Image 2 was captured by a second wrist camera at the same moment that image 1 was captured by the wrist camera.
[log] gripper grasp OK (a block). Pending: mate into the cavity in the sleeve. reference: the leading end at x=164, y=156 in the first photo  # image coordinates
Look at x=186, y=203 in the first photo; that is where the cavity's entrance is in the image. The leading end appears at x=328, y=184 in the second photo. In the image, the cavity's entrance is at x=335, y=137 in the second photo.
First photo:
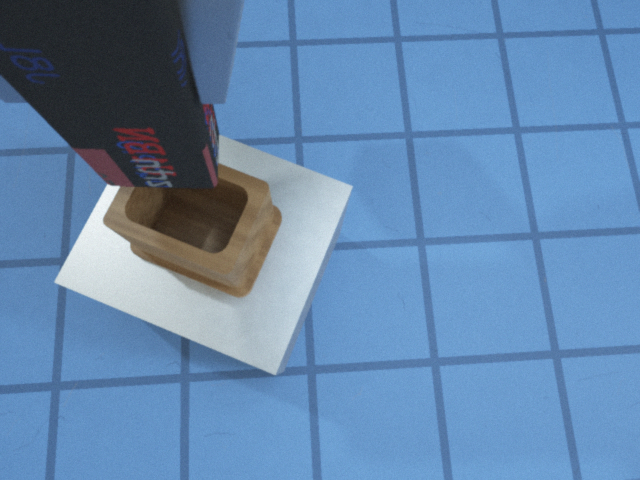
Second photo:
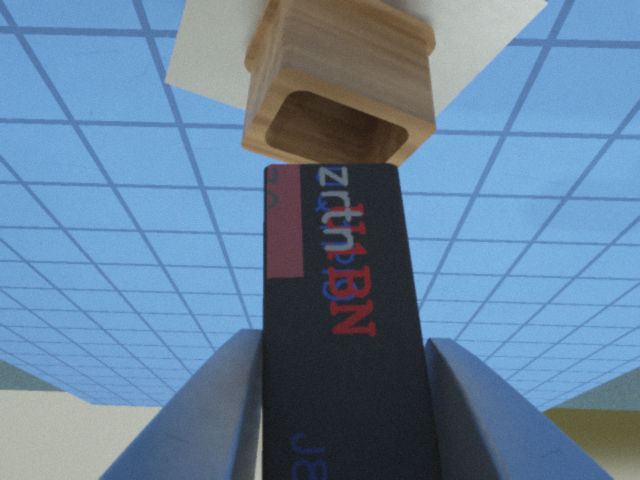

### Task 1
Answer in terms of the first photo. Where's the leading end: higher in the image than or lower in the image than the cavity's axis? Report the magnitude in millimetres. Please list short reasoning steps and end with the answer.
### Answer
Leading end at x=164, y=156, cavity at x=186, y=203
Gap along the axis ≈ 16.5 mm
Pushed straight in, it lands at x=182, y=182
Its miss has a component of 20.7 px up in the image
Scale that way ≈ 3.73 px/mm
Offset = 20.7 / 3.73 = 5.5 mm
Final answer: higher, 5.5 mm
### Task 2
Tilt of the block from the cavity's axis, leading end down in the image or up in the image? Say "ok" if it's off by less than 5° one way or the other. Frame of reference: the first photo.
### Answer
ok
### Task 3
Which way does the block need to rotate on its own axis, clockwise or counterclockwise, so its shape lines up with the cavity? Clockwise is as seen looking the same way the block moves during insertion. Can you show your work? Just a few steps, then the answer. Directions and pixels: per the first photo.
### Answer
Across its leading end, its midline runs from x=111, y=155 to x=215, y=158
Matched to the cavity, that would run from x=117, y=136 to x=211, y=176
So it's rolled about 23° counterclockwise
Final answer: clockwise
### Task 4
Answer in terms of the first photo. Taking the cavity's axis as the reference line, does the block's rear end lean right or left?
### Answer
right
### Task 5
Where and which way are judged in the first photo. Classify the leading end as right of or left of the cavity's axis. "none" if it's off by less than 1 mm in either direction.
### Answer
left
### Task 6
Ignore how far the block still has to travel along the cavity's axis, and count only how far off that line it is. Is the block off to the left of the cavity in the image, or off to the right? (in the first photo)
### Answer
It's off to the left.
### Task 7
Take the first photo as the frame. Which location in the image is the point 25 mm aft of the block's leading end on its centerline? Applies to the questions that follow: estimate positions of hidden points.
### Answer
x=135, y=103
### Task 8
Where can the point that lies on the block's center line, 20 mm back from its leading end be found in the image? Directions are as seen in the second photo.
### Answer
x=335, y=283
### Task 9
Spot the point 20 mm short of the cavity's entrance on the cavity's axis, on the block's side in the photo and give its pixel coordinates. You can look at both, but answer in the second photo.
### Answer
x=334, y=216
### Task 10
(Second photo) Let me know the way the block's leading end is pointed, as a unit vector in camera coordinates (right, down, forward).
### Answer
[-0.05, -0.89, 0.46]
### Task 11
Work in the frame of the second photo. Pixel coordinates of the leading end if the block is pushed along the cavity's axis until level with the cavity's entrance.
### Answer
x=330, y=119
